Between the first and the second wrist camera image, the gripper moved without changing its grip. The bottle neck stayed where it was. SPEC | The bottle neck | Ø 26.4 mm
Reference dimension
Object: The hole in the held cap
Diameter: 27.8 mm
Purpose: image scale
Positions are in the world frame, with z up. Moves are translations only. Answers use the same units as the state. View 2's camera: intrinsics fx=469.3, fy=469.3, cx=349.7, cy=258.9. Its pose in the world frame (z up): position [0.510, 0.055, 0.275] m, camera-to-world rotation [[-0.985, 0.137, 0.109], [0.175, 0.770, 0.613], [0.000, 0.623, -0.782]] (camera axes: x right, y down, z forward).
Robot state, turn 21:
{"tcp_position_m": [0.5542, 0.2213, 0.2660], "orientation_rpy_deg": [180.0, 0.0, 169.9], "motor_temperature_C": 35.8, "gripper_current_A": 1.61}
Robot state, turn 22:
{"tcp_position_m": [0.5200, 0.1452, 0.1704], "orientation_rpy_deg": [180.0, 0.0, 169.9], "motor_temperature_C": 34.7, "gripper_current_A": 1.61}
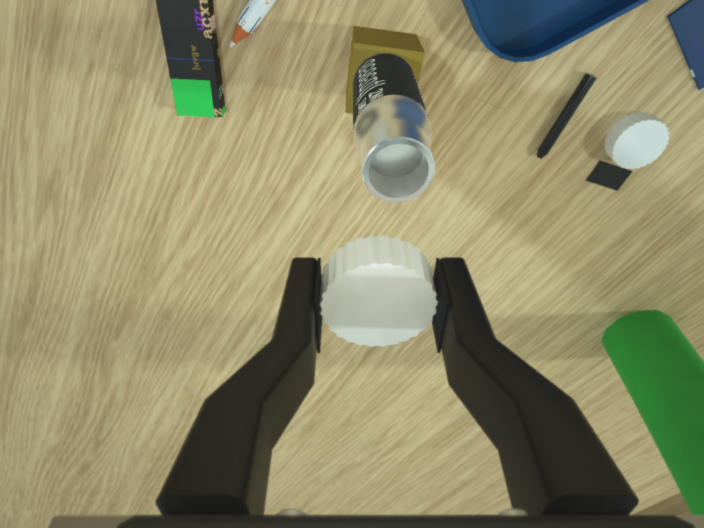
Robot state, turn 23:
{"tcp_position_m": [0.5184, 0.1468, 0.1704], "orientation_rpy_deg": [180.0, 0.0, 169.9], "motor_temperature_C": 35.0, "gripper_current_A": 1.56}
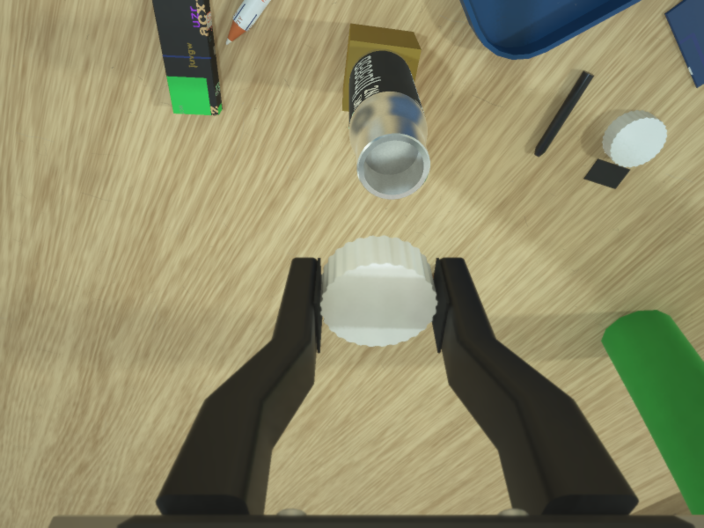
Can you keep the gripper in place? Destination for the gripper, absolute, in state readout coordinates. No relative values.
[0.5184, 0.1468, 0.1704]

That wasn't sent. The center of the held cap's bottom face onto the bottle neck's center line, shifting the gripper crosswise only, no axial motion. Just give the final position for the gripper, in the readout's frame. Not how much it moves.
[0.5085, 0.1349, 0.1704]

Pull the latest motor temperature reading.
35.0 C

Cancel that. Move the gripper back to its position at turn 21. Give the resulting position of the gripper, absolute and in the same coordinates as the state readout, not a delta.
[0.5542, 0.2213, 0.2660]
